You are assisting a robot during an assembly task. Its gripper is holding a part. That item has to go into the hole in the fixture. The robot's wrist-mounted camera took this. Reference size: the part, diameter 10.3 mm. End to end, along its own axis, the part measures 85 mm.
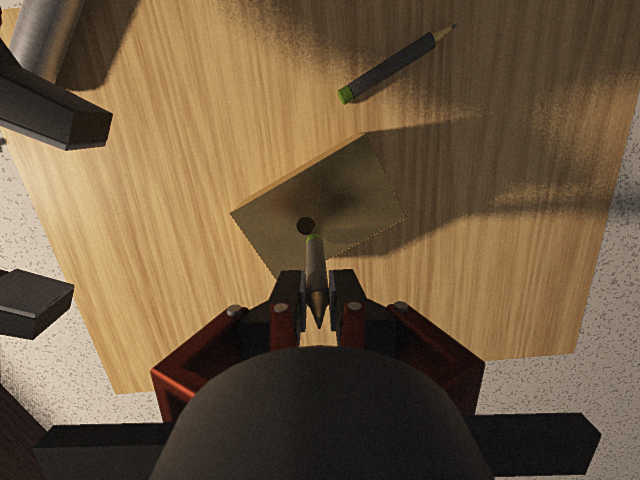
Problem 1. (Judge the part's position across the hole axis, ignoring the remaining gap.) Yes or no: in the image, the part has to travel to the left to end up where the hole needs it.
Yes
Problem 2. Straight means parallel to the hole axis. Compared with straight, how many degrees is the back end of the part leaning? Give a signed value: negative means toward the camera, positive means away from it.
+2°
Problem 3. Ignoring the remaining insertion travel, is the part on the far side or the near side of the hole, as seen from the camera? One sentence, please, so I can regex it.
It is on the far side.
